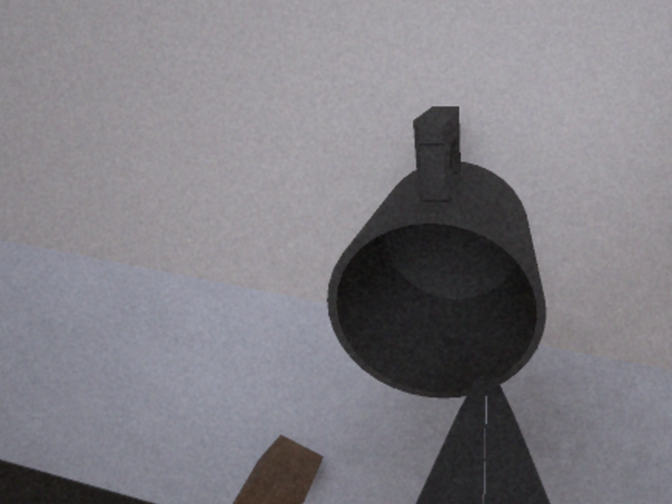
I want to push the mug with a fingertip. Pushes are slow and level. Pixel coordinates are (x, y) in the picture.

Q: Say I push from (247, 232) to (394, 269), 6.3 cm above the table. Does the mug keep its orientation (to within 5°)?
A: Yes

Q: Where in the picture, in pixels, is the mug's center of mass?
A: (448, 252)
